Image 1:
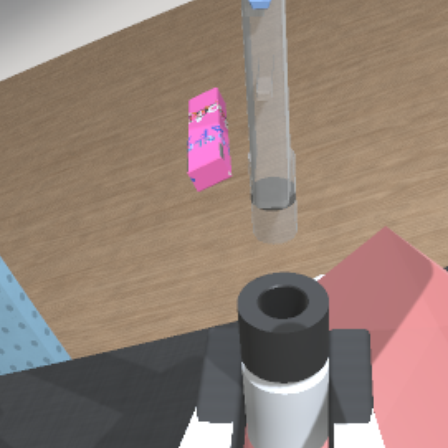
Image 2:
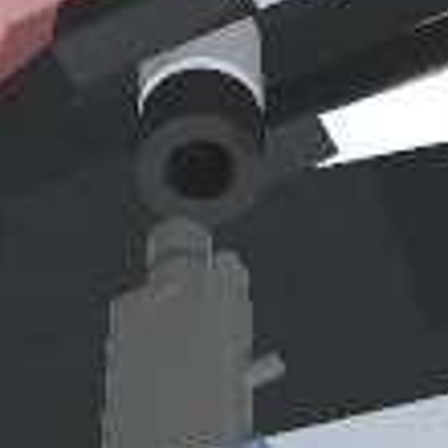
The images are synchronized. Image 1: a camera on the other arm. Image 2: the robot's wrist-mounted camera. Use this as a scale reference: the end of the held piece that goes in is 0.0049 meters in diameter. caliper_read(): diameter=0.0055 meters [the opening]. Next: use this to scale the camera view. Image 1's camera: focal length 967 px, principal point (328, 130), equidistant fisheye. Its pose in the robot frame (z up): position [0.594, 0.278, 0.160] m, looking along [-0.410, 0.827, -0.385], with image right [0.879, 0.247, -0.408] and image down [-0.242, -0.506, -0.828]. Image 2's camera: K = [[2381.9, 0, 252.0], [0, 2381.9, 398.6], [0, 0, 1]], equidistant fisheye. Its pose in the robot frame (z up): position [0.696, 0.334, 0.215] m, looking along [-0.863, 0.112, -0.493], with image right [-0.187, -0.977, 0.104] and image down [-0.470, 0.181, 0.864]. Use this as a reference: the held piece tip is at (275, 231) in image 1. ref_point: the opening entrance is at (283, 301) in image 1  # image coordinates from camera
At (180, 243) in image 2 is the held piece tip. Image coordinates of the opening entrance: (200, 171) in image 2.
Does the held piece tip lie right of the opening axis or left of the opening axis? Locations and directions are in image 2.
left

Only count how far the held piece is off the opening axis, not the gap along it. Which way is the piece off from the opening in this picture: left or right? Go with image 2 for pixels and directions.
left

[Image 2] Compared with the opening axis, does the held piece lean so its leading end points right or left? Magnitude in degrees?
0 degrees

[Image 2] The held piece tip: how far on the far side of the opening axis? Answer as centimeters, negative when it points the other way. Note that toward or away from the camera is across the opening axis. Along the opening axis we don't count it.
0.16

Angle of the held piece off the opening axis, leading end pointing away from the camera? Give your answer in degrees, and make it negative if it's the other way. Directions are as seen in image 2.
-1
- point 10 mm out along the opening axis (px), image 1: (280, 231)
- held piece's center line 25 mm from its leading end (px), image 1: (265, 22)
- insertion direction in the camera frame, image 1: [0.00, 0.85, 0.52]
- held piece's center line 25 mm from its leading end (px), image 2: (177, 438)
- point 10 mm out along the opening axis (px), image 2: (200, 236)
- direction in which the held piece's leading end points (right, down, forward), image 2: [-0.02, -0.59, 0.80]
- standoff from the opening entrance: 0.84 cm
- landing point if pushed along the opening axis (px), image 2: (181, 188)
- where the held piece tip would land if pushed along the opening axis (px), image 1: (277, 289)

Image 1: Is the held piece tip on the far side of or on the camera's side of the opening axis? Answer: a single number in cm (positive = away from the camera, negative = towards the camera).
0.21

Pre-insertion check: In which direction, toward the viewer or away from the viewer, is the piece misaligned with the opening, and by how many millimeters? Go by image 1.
Away from the viewer, 2.1 mm
